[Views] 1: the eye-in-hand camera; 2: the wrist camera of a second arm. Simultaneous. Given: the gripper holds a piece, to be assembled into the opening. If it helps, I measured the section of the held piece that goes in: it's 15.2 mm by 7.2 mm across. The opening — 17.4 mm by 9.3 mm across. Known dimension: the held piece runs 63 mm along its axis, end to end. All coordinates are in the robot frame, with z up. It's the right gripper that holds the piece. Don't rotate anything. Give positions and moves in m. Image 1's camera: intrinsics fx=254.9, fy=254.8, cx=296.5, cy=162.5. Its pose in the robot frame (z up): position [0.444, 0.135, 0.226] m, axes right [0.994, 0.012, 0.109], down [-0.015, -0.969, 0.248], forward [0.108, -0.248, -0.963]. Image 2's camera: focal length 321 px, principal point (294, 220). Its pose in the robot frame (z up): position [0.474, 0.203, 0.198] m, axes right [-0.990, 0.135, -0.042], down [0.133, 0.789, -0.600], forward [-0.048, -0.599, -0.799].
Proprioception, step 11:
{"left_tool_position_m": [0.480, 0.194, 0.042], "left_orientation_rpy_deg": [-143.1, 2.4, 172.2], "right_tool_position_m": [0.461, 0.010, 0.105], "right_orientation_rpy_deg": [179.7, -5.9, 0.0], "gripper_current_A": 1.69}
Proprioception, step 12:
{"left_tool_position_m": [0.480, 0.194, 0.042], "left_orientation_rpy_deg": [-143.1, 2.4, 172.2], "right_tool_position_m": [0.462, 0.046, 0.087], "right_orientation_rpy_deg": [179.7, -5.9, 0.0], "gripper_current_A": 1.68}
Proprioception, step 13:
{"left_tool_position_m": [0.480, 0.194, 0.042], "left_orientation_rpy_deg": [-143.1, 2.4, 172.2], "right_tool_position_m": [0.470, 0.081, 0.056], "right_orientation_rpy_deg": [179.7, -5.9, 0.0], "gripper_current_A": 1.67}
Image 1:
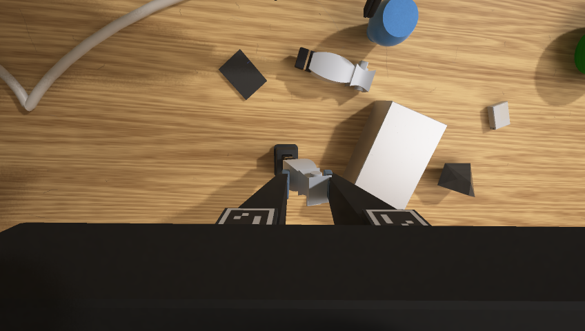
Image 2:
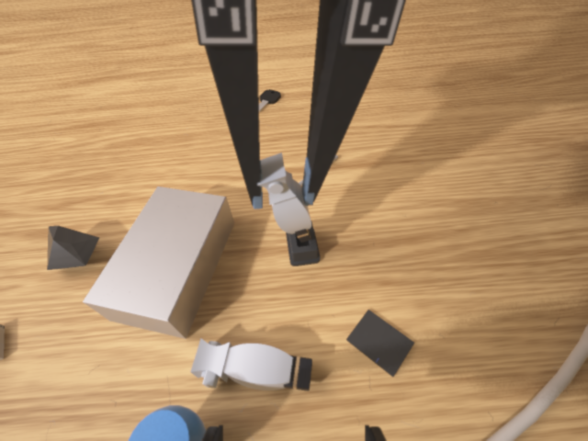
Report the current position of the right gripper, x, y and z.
[0.470, 0.081, 0.056]
